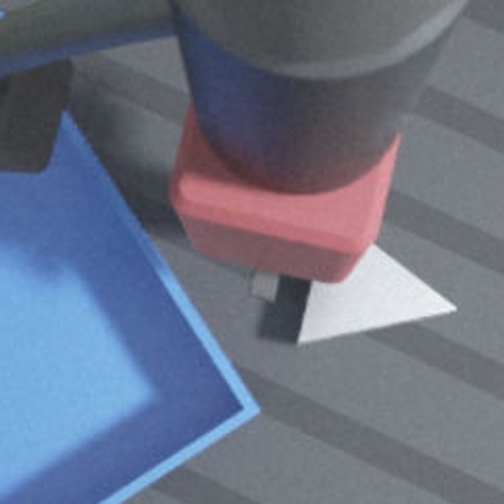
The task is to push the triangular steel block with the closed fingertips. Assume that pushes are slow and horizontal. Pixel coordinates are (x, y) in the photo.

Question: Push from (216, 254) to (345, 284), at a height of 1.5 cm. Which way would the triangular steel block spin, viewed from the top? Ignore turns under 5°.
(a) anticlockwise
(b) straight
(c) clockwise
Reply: b
